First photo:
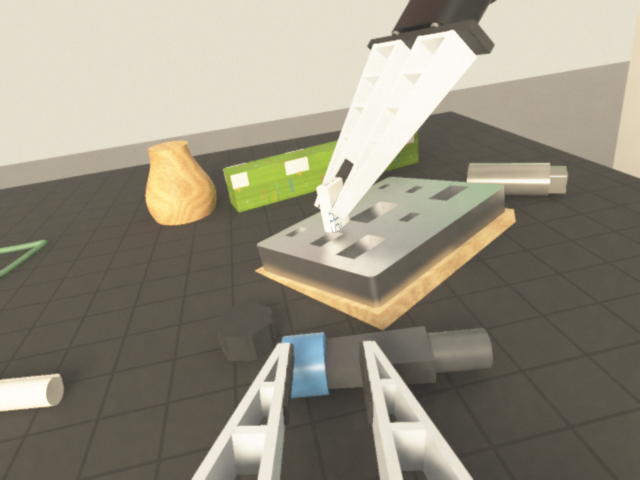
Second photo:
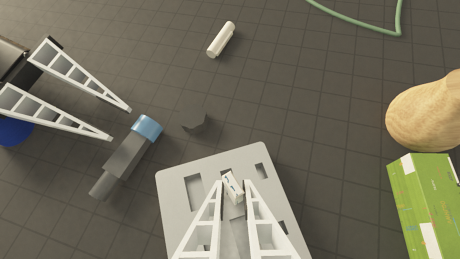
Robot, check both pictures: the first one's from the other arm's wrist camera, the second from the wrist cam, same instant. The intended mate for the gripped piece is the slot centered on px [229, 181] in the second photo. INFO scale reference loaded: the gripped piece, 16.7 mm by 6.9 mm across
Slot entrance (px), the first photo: (326, 238)
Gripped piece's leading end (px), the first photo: (337, 227)
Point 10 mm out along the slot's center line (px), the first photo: (323, 222)
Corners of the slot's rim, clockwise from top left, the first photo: (308, 244), (332, 231), (343, 233), (320, 246)
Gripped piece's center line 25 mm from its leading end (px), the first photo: (330, 186)
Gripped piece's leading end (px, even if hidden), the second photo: (232, 193)
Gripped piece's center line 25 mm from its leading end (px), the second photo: (233, 185)
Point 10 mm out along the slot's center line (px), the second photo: (228, 177)
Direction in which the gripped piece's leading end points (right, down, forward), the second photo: [0.01, 0.46, 0.89]
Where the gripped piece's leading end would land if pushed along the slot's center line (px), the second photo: (232, 193)
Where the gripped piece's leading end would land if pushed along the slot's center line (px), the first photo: (338, 231)
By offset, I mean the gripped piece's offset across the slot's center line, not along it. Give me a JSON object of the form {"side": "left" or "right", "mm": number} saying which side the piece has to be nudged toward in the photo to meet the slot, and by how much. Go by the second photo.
{"side": "left", "mm": 2.8}
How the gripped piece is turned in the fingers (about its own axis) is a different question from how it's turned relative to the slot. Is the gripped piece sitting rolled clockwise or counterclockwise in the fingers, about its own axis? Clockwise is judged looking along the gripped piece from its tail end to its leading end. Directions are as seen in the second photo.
Counterclockwise
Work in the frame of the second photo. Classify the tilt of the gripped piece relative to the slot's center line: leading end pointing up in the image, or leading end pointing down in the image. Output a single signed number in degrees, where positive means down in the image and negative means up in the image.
0
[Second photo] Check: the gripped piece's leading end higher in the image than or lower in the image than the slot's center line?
Lower
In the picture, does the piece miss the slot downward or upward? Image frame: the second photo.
It misses downward in the picture.
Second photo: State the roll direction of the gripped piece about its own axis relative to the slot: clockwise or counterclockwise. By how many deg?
Counterclockwise, 14°
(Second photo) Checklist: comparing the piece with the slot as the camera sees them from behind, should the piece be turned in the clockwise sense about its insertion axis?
Yes
